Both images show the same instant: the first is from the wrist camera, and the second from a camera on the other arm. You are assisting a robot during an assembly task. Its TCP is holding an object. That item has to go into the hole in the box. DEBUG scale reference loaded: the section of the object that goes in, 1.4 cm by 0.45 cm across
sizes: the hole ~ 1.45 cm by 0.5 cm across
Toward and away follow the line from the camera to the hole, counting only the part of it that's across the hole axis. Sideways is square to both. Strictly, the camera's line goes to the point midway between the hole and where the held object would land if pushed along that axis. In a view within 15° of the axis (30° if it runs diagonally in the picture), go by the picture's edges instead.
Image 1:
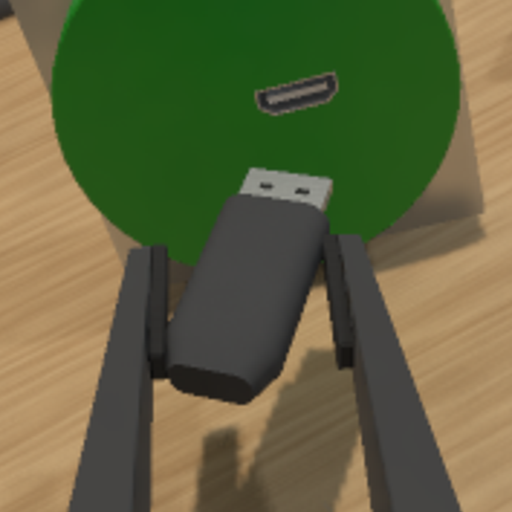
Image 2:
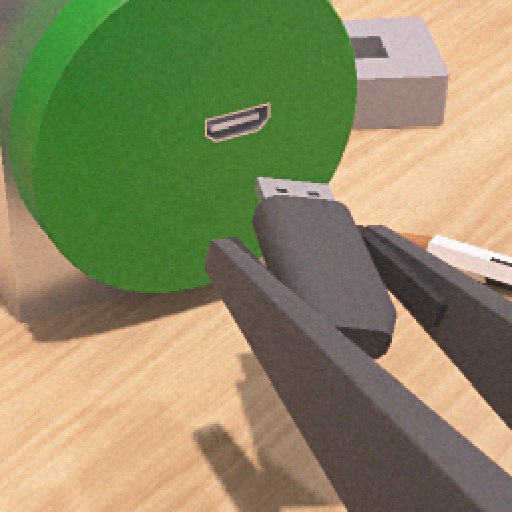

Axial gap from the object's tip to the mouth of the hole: 24.8 mm

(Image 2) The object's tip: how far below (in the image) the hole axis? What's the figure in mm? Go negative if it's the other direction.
4.0
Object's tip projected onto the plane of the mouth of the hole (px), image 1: (284, 111)

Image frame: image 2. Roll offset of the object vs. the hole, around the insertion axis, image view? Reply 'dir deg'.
cw 12

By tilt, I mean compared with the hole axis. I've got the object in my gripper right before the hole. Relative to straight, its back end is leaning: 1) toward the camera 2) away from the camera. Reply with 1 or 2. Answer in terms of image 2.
1

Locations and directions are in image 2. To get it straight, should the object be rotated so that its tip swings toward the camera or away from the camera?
Toward the camera
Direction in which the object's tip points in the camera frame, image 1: [0.31, -0.71, 0.63]
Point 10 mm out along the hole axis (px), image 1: (300, 121)
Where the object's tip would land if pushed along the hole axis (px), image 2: (224, 138)
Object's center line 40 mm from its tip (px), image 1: (219, 361)
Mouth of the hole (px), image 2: (237, 123)
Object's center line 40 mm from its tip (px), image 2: (343, 326)
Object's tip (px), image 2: (289, 189)
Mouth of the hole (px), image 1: (297, 95)
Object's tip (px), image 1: (291, 182)
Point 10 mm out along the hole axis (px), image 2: (262, 142)

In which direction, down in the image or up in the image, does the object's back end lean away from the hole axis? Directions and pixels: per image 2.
Down

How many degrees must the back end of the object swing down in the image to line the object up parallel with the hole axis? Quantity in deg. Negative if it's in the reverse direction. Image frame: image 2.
-17
